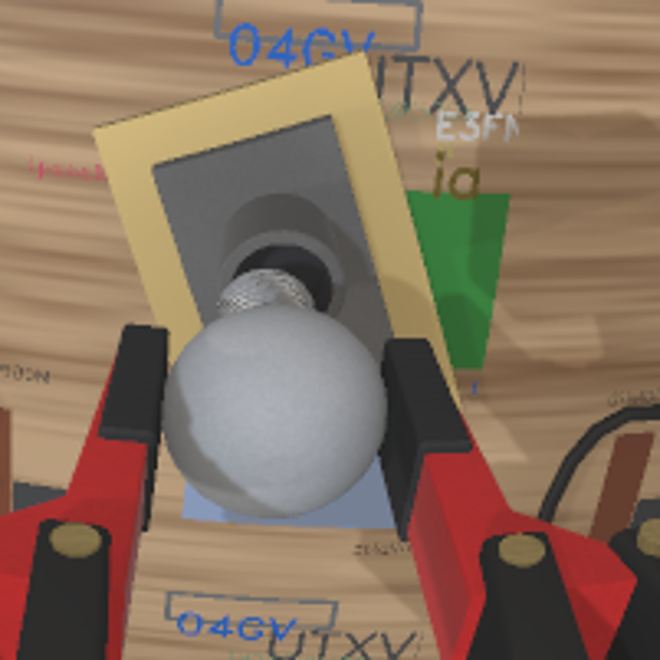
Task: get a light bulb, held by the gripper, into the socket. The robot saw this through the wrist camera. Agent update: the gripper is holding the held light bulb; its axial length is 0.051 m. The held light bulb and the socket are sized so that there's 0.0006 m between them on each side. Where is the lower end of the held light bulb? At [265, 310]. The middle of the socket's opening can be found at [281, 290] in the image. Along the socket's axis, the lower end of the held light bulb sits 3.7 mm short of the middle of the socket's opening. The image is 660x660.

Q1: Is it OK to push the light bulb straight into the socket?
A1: No. Move the light bulb 3.0 mm right and 2.0 mm closer to the camera. Then push it straight in.
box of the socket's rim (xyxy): [230, 244, 332, 335]
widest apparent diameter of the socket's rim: 103 px
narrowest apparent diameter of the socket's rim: 91 px
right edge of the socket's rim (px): [332, 287]
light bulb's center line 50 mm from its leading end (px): [278, 463]
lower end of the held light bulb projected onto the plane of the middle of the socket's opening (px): [265, 302]
